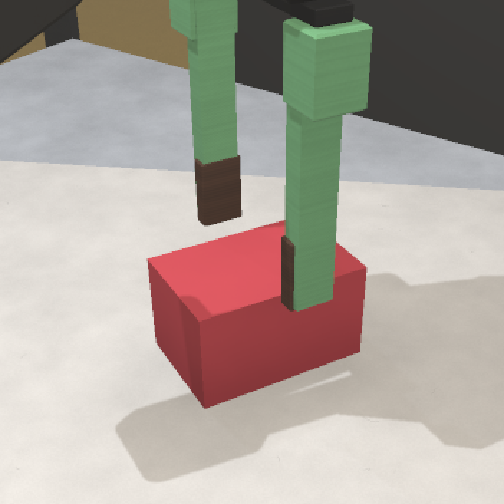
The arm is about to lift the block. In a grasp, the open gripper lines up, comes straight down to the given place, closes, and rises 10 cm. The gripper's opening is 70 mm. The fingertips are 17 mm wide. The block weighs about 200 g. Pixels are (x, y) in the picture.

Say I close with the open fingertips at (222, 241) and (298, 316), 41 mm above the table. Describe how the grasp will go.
It's held firmly, and lifts cleanly.
